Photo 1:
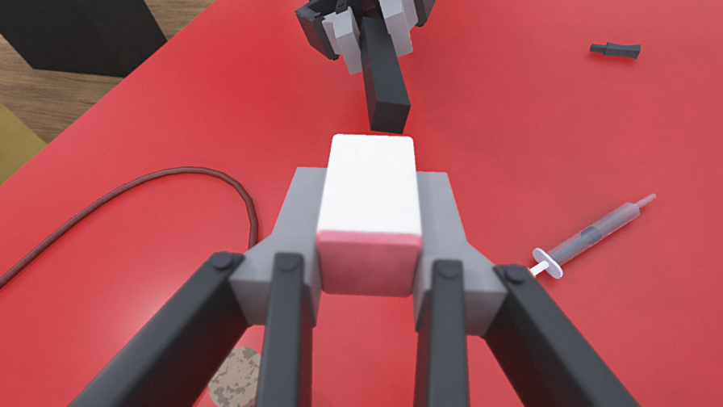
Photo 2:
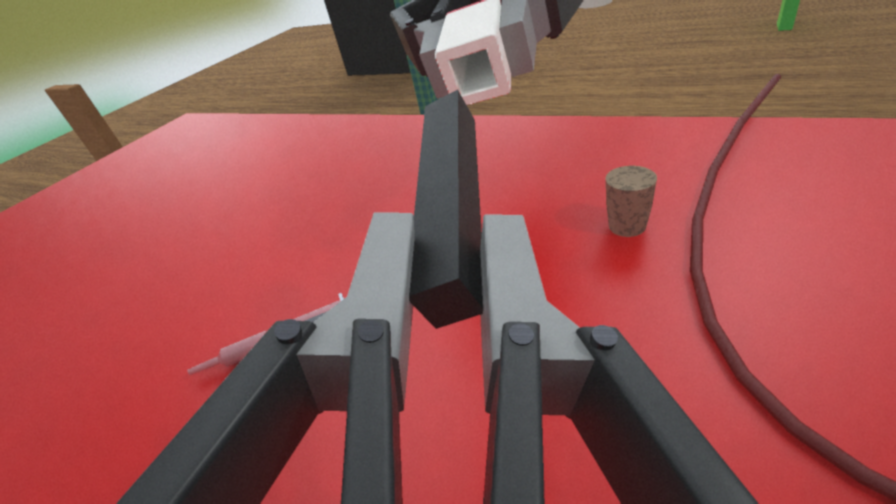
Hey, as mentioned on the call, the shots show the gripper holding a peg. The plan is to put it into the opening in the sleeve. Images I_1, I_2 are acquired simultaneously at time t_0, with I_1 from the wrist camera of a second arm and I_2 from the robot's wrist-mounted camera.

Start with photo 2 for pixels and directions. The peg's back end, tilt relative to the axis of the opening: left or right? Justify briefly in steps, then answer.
Tip at (450, 113)
50 mm back along its center line: (448, 195)
If it were straight, that would be at (432, 200)
The difference has a component of 14.9 px right
At about 3.38 px/mm, that's 14.9 / 3.38 = 4.4 mm
Its back end leans asin(4.4 / 50) = 5° that way, so its tip points left
So: right
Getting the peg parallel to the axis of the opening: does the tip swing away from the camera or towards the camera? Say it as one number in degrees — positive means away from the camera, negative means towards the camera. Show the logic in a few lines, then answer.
If it were straight, the peg would be seen about 31° from end-on
It's seen about 28° from end-on
Its back end leans 31 - 28 = 3° towards the camera, so its tip points away from the camera
So: -3
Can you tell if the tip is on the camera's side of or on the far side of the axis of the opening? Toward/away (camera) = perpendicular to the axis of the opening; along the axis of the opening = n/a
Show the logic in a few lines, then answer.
Photo 2: tip at (450, 113), opening at (473, 73)
Photo 1: tip at (390, 118), opening at (371, 166)
Let g be the gap along the axis, d the offset away from photo 2's camera, and s the offset to the right in photo 2
s ≈ -6.2 mm
In photo 2 it looks 14.8 mm out along the axis: 0.43 g + 0.9 d + 0.03 s = 14.8
In photo 1 it looks 19.4 mm out along the axis: 0.63 g - 0.68 d - 0.36 s = 19.4
Solving: g = 29.8 mm, d = 2.4 mm
So: far side
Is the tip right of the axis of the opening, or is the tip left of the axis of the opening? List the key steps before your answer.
Tip at (450, 113), opening at (473, 73)
Gap along the axis ≈ 29.6 mm
Pushed straight in, it lands at (457, 76)
Its miss has a component of 14.9 px left
Scale that way ≈ 2.41 px/mm
Offset = 14.9 / 2.41 = 6.2 mm
So: left
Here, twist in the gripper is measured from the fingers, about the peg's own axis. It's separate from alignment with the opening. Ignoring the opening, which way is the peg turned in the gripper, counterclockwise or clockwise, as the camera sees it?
It's turned counterclockwise in the gripper.
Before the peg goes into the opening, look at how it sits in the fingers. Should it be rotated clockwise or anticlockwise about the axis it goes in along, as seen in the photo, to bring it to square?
It should be rotated clockwise.
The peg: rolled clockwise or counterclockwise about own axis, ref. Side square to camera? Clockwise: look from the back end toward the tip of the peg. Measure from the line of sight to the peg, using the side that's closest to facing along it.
counterclockwise
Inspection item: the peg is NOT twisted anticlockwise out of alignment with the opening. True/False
False
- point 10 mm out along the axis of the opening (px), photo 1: (372, 148)
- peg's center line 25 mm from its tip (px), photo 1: (383, 87)
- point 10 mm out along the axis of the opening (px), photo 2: (471, 85)
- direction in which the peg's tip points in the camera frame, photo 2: [0.01, -0.70, 0.71]
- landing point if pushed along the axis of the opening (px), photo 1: (391, 165)
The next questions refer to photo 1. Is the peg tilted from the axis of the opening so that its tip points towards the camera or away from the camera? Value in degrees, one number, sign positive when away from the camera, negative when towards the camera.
1
